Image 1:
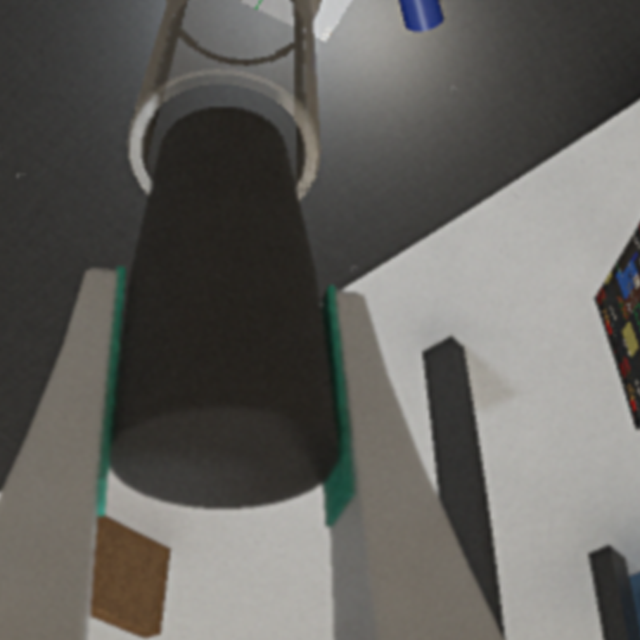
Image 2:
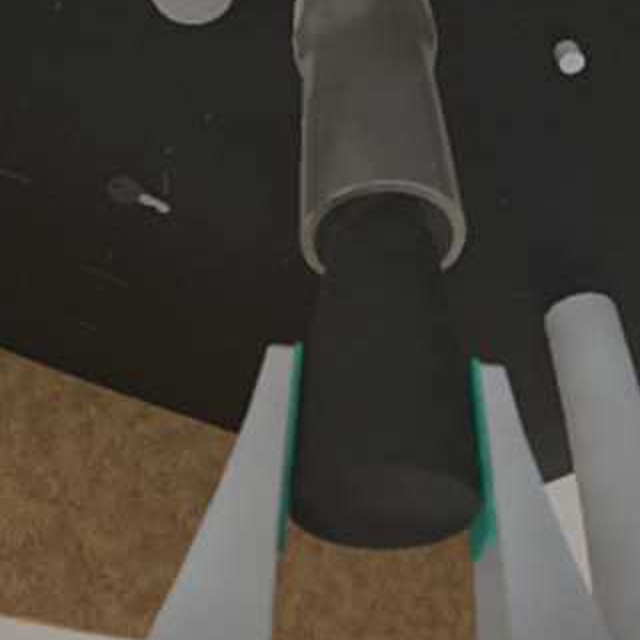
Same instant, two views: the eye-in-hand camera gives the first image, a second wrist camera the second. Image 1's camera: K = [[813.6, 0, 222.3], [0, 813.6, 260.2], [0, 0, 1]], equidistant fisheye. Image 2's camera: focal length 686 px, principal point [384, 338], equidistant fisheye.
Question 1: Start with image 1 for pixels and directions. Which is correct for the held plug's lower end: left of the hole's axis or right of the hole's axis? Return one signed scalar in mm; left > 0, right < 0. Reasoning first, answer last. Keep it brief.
Tip at [223, 155], hole at [223, 155]
Gap along the axis ≈ 1.2 mm
Pushed straight in, it lands at [223, 149]
Its miss has a component of 0.1 px right
Scale that way ≈ 8.46 px/mm
Offset = 0.1 / 8.46 = 0.0 mm
Answer: 0.0
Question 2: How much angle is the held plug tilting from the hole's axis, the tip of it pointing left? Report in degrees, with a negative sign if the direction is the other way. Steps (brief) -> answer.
Tip at [223, 155]
30 mm back along its center line: [223, 375]
If it were straight, that would be at [200, 351]
The difference has a component of 26.2 px right
At about 10.98 px/mm, that's 26.2 / 10.98 = 2.4 mm
Its back end leans asin(2.4 / 30) = 5° that way, so its tip points left
Answer: 5
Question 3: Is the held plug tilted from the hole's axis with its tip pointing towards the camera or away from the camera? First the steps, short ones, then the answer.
If it were straight, the held plug would be seen about 36° from end-on
It's seen about 42° from end-on
Its back end leans 42 - 36 = 6° away from the camera, so its tip points towards the camera
Answer: towards
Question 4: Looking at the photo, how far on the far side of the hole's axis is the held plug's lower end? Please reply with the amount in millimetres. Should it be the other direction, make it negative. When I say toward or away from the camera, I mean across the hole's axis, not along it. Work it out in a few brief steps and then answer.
Image 1: tip at [223, 155], hole at [223, 155]
Image 2: tip at [383, 252], hole at [383, 242]
Let g be the gap along the axis, d the offset away from image 1's camera, and s the offset to the right in image 1
s ≈ 0.0 mm
In image 1 it looks 0.0 mm out along the axis: 0.58 g + 0.81 d = 0.0
In image 2 it looks 1.4 mm out along the axis: 0.75 g - 0.65 d - 0.1 s = 1.4
Solving: g = 1.2 mm, d = -0.8 mm
Answer: -0.8
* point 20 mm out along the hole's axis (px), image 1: [209, 271]
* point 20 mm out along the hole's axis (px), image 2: [394, 365]
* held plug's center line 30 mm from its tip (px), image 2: [383, 437]
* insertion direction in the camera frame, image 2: [-0.07, -0.83, 0.55]
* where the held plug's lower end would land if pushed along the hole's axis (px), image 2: [383, 246]
